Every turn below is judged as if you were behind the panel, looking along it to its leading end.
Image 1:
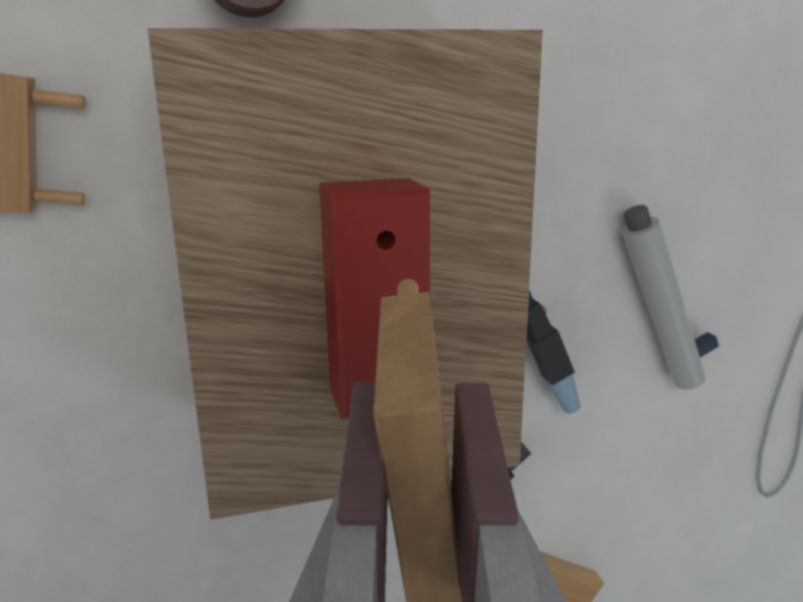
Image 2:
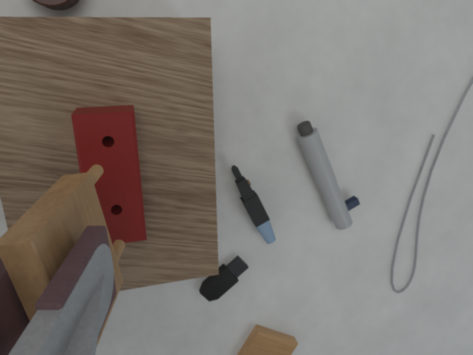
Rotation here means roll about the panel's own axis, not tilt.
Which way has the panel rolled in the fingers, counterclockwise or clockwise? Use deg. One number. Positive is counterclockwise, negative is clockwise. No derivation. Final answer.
7.2
